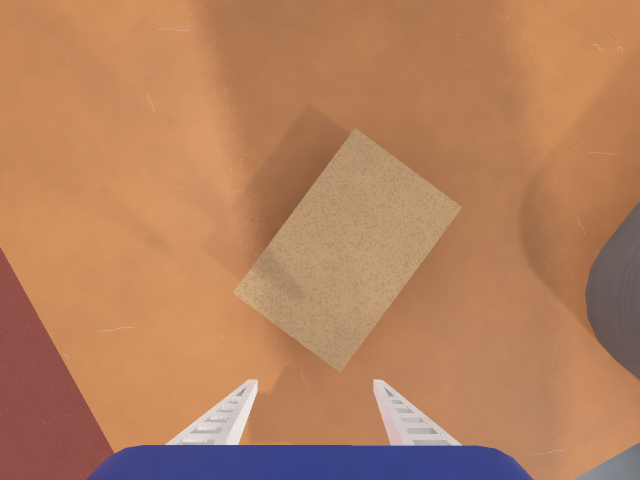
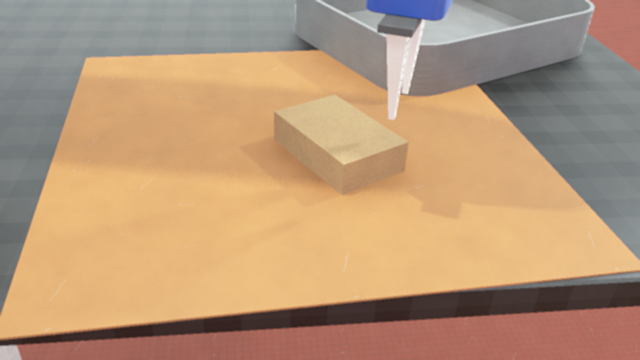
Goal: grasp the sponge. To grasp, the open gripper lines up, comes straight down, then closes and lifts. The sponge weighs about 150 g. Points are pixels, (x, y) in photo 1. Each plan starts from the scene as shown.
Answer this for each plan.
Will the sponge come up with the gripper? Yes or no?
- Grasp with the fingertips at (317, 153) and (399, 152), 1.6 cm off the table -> No
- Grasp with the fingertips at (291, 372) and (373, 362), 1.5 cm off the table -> No
